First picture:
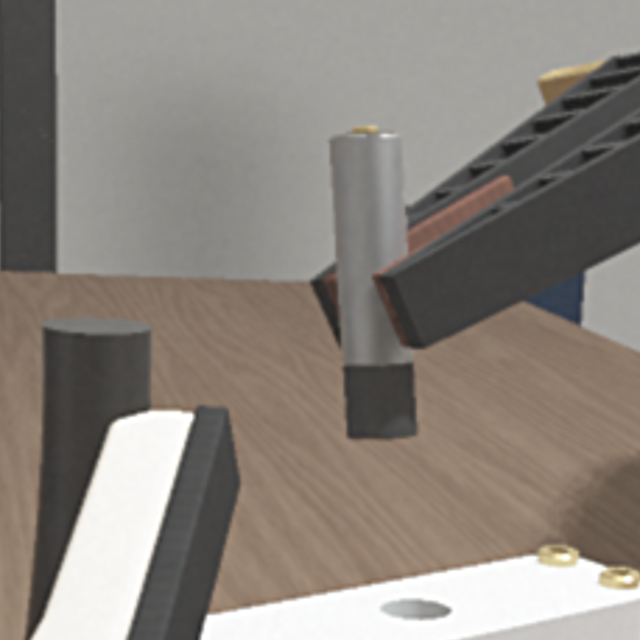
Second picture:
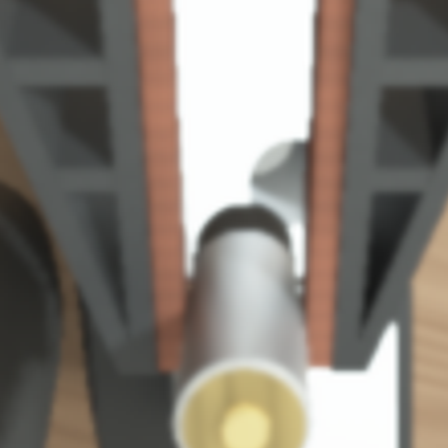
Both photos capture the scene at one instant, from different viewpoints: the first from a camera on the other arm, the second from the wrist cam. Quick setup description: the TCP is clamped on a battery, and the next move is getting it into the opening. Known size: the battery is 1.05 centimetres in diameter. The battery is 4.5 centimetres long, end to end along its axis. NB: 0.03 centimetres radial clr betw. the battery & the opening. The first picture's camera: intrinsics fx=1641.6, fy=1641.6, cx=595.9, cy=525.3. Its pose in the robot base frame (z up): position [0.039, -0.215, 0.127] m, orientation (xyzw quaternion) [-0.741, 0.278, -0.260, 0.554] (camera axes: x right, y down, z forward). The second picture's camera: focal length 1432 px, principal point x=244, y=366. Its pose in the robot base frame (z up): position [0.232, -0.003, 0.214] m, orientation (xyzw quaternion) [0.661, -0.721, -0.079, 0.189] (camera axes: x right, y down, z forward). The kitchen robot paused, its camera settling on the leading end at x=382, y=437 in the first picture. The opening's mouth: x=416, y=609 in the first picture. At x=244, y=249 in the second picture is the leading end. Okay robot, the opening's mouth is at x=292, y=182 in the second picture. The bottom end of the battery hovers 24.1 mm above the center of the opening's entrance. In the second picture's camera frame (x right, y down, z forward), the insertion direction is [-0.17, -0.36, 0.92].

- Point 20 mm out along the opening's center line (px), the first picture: x=422, y=478
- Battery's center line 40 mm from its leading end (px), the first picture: x=366, y=164
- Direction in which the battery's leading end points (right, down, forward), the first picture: [0.04, 0.99, 0.13]
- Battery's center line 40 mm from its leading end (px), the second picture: x=244, y=405
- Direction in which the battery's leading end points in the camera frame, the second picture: [0.00, -0.38, 0.93]
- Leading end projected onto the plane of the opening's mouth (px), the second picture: x=209, y=190
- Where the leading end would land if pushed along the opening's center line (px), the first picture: x=375, y=592
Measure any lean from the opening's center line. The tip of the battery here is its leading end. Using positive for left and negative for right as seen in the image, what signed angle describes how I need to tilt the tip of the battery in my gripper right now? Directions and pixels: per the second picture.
10°
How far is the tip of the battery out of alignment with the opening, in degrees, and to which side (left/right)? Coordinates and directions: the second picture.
10 degrees, right
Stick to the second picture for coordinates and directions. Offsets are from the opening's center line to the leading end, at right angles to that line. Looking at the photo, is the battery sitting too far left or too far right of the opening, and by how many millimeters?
Too far left, 10 mm
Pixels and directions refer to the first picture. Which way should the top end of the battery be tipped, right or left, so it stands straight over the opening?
It should be tipped right.
